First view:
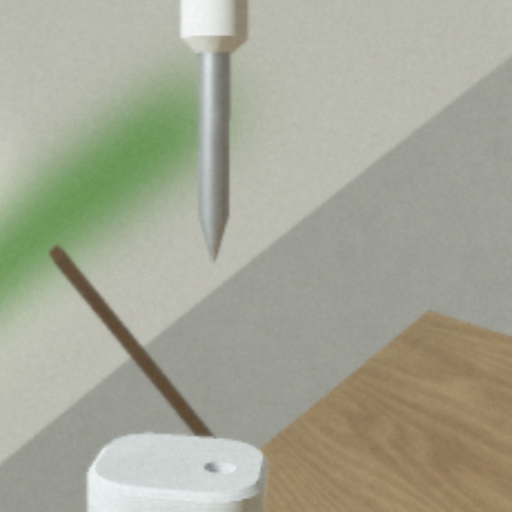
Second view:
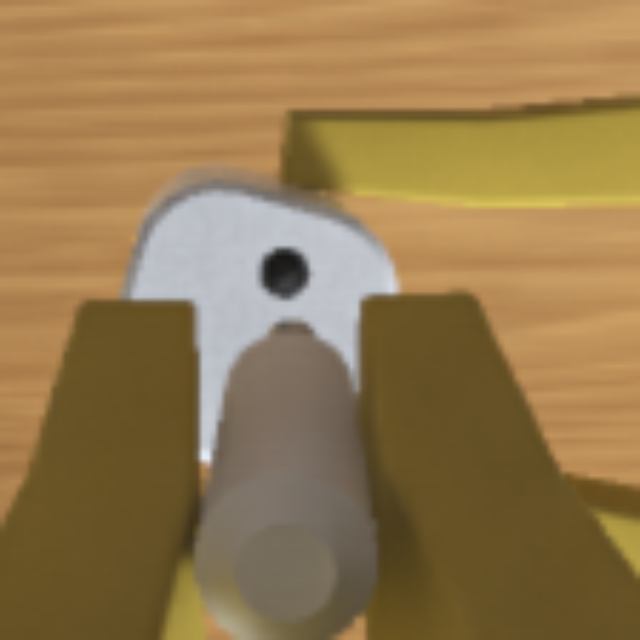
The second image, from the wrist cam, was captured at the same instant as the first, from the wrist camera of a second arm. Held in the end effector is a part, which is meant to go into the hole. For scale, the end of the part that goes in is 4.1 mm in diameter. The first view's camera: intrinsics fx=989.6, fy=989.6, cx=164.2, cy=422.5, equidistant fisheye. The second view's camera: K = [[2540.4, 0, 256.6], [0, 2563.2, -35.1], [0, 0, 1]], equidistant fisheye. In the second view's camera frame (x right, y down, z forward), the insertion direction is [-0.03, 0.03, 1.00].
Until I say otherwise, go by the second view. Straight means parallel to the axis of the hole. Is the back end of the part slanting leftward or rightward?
It slants leftward.
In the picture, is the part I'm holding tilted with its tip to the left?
No
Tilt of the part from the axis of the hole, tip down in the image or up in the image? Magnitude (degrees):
Up, 1°
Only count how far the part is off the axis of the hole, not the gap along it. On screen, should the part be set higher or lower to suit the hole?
higher
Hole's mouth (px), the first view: [219, 467]
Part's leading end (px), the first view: [213, 261]
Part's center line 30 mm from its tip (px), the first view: [214, 36]
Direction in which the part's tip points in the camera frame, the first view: [0.00, 0.96, 0.27]
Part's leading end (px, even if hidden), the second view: [291, 334]
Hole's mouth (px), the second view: [284, 273]
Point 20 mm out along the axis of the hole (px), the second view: [293, 295]
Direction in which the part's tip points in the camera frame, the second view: [0.02, 0.01, 1.00]
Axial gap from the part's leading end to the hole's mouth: 29.2 mm
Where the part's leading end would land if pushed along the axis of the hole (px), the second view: [278, 297]
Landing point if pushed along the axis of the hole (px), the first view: [204, 466]
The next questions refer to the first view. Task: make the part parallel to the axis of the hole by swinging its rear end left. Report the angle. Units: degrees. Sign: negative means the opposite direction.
-2
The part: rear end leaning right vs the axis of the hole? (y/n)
No
